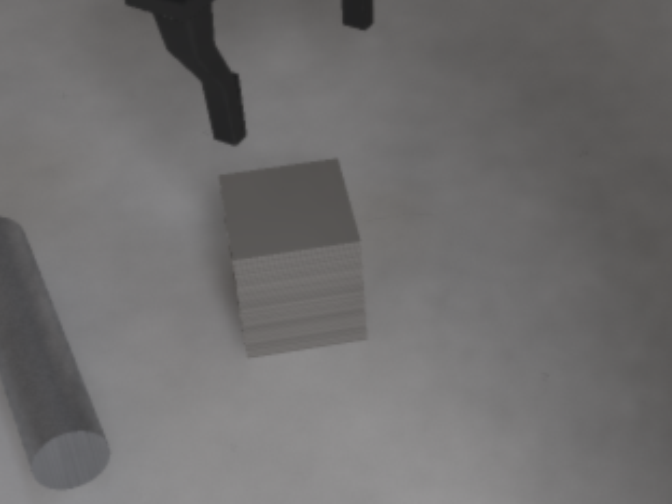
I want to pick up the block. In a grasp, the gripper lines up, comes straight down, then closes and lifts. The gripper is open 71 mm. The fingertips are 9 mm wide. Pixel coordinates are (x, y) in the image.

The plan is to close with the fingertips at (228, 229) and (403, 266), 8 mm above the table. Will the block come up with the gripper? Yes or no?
No
